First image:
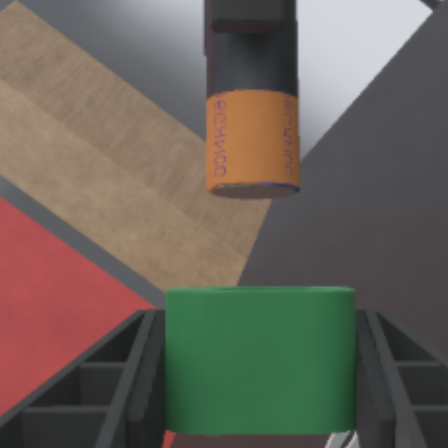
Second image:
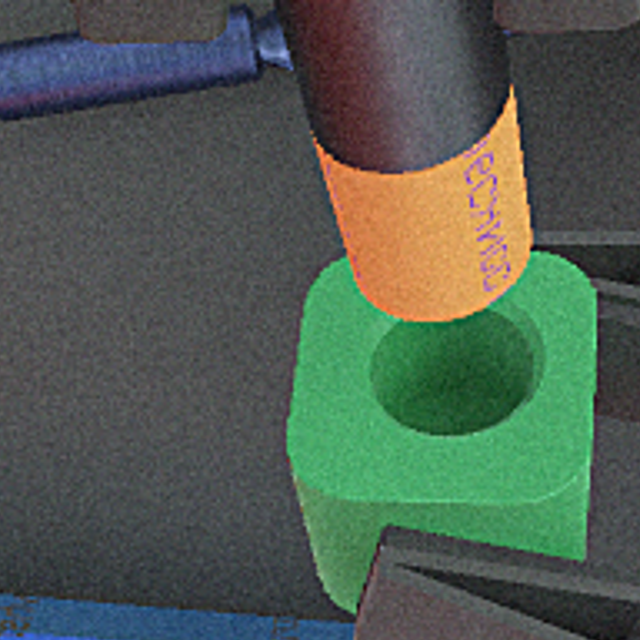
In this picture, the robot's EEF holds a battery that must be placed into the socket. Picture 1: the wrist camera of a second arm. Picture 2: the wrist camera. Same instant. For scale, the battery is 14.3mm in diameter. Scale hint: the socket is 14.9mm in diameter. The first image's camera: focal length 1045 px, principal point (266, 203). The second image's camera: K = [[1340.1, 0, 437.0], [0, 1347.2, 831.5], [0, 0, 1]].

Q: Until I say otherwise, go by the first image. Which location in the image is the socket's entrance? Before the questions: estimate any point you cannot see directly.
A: (267, 288)
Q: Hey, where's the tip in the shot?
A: (253, 192)
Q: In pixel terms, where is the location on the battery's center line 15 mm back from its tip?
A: (252, 97)
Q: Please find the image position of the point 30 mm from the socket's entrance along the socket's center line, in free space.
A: (266, 93)
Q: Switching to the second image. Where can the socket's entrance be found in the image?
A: (451, 360)
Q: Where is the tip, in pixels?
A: (441, 252)
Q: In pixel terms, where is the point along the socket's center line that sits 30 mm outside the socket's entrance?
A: (428, 58)
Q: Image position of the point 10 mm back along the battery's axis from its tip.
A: (419, 147)
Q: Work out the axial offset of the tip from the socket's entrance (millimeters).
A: 14.6
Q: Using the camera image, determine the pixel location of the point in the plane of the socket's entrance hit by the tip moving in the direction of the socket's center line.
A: (451, 378)
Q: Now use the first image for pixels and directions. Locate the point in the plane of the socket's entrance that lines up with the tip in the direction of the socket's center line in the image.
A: (253, 288)
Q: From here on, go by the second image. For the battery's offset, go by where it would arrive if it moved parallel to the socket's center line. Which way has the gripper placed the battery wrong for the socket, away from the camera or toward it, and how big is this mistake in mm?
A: Toward the camera, 2.1 mm.
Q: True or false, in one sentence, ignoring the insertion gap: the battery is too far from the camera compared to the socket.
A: False, it is not too far from the camera.
